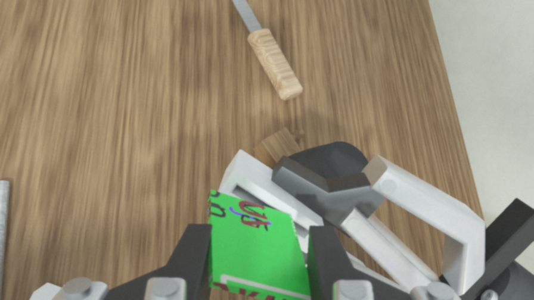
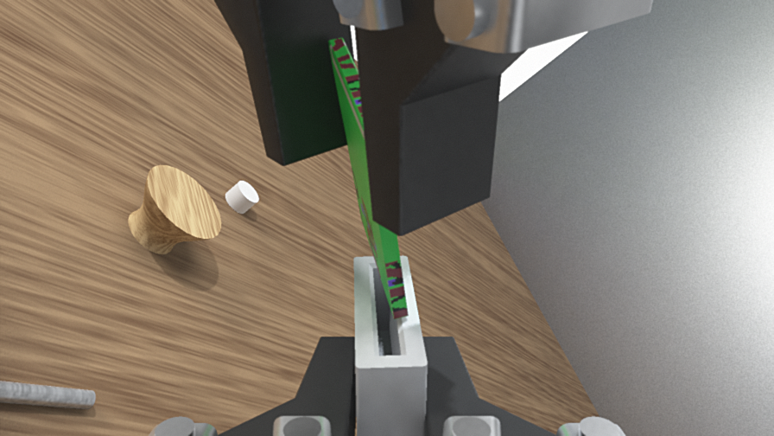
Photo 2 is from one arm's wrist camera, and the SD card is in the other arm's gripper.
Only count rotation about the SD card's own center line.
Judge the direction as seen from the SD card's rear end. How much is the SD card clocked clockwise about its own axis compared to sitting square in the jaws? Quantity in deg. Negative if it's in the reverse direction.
25
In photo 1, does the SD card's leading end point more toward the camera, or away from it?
Away
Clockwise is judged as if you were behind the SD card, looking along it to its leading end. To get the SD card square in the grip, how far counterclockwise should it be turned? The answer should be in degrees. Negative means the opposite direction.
25
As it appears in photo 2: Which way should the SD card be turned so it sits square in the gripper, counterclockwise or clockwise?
Counterclockwise
